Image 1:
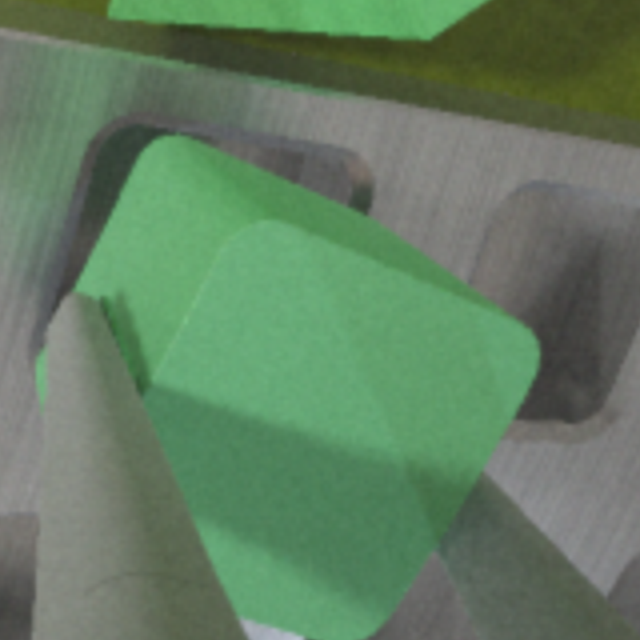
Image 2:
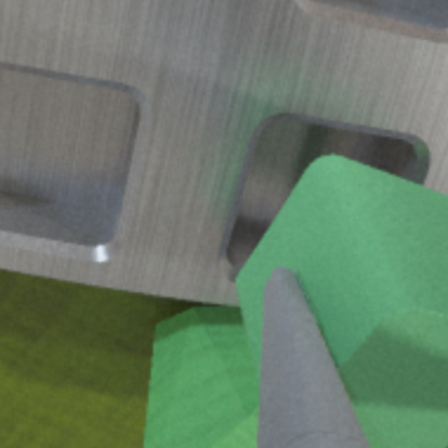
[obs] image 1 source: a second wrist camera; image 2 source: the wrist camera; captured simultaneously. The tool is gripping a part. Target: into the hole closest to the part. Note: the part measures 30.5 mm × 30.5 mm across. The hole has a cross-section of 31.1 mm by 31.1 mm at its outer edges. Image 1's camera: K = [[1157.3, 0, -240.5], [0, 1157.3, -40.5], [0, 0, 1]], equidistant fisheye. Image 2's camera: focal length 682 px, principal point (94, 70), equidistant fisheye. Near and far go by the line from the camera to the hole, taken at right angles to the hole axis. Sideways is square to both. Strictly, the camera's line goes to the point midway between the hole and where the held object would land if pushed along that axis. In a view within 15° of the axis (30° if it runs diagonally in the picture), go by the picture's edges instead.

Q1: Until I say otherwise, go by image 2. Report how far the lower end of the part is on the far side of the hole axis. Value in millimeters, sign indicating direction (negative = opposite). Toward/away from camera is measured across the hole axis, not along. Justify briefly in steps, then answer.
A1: Image 2: leading end at (346, 246), hole at (325, 212)
Image 1: leading end at (218, 313), hole at (204, 277)
Let g be the gap along the axis, d the offset away from image 2's camera, and s the offset to the right in image 2
s ≈ 0.7 mm
In image 2 it looks 6.9 mm out along the axis: 0.54 g + 0.84 d = 6.9
In image 1 it looks 3.9 mm out along the axis: 0.51 g - 0.86 d - 0.05 s = 3.9
Solving: g = 10.3 mm, d = 1.6 mm
So: +1.6
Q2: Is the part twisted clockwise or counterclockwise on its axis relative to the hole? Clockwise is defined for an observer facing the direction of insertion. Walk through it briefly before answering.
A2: Across its leading end, its midline runs from (300, 308) to (395, 175)
Matched to the hole, that would run from (316, 310) to (379, 171)
So it's rolled about 12° clockwise
So: clockwise
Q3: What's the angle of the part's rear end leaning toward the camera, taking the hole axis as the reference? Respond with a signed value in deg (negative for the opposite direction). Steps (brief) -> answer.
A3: If it were straight, the part would be seen about 36° from end-on
It's seen about 45° from end-on
Its rear end leans 45 - 36 = 9° away from the camera, so its leading end points toward the camera
So: -9
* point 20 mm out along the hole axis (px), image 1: (255, 366)
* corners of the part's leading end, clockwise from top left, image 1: (154, 122), (403, 231), (268, 481), (21, 388)
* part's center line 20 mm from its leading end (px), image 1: (270, 387)
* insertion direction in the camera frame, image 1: [0.10, -0.18, 0.98]
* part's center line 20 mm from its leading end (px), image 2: (383, 331)
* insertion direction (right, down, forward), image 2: [0.06, -0.30, 0.95]
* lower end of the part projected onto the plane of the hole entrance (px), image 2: (331, 216)
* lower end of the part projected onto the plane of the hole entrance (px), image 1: (193, 270)
